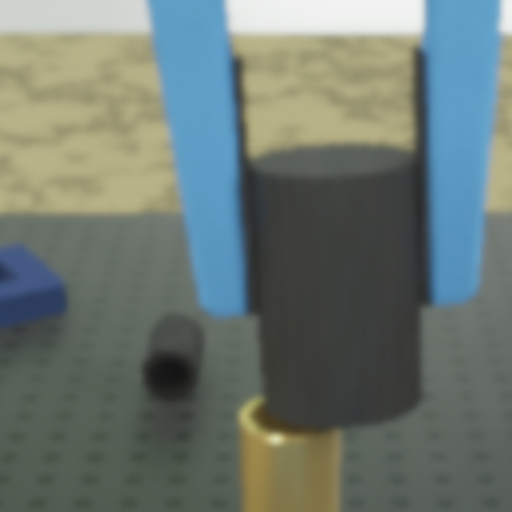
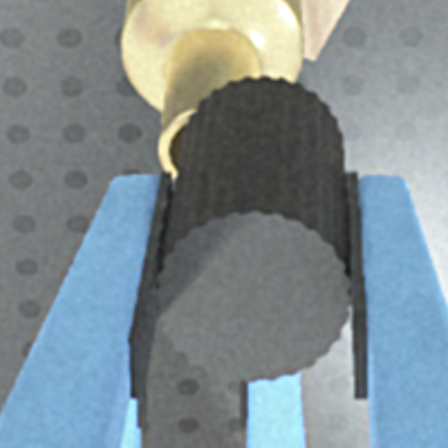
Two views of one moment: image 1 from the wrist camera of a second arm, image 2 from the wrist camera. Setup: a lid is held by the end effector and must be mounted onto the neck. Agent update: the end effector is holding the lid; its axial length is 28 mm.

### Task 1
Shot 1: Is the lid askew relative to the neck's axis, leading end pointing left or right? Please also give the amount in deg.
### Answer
right, 2.9°

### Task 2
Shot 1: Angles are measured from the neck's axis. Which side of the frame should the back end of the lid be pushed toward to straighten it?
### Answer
Right

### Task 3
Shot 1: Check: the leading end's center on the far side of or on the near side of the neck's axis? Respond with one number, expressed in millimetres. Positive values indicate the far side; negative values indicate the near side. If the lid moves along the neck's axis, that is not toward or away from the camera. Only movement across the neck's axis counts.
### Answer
1.3

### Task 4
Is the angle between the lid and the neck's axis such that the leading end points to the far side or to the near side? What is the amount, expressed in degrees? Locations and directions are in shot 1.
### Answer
near side, 7.0°

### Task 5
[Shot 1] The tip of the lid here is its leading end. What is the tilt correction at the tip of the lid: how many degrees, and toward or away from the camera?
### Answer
7.0° away from the camera
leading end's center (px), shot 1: (342, 399)
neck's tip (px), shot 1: (290, 414)
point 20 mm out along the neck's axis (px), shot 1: (289, 250)
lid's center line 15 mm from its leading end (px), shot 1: (337, 271)
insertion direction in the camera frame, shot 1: [0.00, 0.90, 0.44]
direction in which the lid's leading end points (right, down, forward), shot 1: [0.05, 0.94, 0.33]
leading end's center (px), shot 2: (263, 149)
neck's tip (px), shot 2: (209, 151)
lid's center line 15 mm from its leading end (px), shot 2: (258, 223)
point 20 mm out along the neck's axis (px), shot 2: (205, 273)
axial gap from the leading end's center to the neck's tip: 1.3 mm
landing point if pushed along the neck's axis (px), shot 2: (262, 141)
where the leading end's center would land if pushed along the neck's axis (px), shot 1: (342, 409)
